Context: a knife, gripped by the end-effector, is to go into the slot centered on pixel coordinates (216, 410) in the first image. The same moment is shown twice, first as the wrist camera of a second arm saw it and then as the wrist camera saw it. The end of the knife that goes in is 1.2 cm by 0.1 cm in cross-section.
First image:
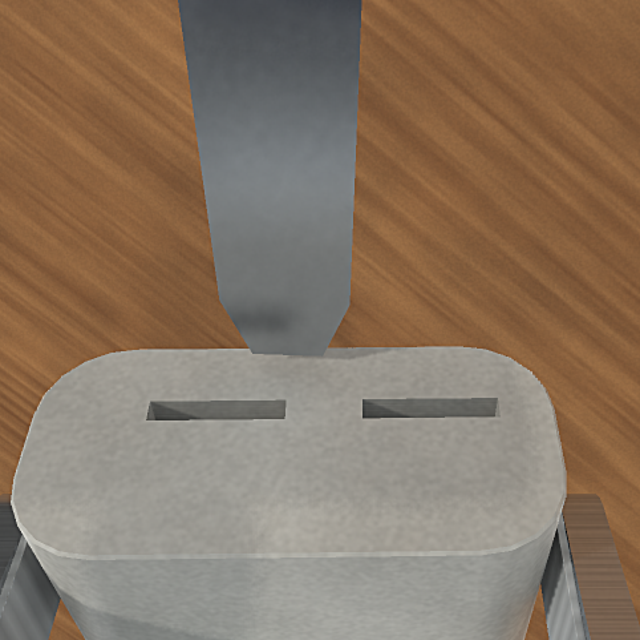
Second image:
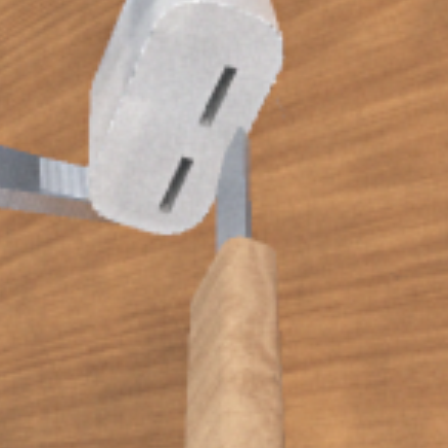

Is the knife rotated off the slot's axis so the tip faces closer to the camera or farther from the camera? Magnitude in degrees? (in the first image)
5 degrees farther
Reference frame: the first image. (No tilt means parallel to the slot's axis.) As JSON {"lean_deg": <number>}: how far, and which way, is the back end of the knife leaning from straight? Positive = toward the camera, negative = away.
{"lean_deg": 5}
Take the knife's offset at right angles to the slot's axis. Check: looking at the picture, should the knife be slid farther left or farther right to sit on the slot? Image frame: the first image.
Farther left
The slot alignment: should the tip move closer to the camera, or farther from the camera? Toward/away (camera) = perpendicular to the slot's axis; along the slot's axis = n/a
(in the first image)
closer
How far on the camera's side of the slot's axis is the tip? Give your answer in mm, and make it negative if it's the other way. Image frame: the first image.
-4
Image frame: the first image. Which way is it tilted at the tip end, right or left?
left
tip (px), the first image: (287, 353)
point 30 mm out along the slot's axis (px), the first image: (156, 140)
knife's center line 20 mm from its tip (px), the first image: (280, 198)
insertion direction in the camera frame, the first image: [0.00, 0.65, 0.76]
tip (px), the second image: (232, 140)
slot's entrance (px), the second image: (217, 97)
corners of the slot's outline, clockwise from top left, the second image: (225, 65), (238, 69), (209, 128), (197, 124)
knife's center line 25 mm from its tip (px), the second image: (232, 217)
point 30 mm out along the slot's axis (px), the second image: (231, 183)
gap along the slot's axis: 2 mm
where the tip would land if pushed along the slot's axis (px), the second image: (232, 135)
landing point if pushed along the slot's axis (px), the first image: (289, 365)
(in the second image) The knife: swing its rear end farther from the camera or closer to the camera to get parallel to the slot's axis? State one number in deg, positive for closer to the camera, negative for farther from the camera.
0
